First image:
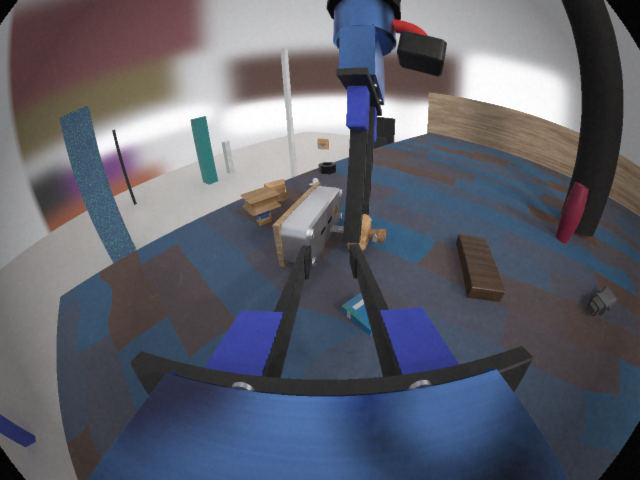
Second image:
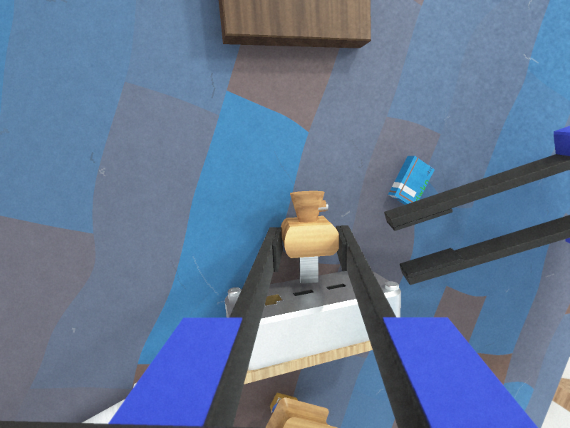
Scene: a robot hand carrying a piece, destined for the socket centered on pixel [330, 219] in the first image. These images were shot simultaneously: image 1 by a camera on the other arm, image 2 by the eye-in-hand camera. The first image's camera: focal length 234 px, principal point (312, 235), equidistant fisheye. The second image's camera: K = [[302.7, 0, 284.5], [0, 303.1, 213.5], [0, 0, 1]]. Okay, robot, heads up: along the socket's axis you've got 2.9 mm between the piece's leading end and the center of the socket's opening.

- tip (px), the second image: (309, 282)
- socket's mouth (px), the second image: (303, 292)
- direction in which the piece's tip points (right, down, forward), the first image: [-0.92, -0.15, 0.36]
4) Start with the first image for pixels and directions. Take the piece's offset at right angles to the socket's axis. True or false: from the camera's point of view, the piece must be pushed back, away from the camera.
True
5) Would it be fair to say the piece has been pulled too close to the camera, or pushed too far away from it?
pulled
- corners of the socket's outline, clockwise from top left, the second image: (293, 293), (311, 289), (313, 292), (295, 295)
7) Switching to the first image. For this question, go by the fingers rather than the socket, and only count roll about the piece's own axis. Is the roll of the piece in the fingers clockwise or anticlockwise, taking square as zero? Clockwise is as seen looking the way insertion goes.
anticlockwise
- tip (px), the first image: (331, 228)
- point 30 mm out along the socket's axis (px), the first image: (363, 225)
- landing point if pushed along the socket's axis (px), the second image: (309, 287)
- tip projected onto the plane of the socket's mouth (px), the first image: (328, 227)
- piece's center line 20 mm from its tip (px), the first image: (353, 231)
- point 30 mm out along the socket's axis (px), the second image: (300, 235)
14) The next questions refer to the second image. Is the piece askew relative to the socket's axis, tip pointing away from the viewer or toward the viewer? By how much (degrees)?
1° away
